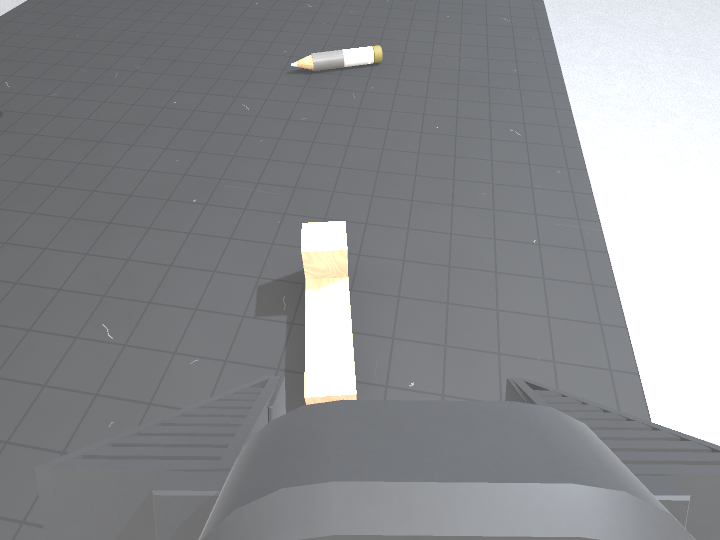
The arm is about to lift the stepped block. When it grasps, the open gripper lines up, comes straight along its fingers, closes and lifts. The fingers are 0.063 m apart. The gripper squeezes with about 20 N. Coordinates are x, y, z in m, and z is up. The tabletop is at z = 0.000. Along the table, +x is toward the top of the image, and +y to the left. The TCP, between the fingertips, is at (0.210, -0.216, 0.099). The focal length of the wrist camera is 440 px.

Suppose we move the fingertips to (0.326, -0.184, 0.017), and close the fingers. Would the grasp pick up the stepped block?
Yes

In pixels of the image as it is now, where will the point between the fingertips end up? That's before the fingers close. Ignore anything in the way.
(324, 269)

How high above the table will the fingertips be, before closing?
0.017 m
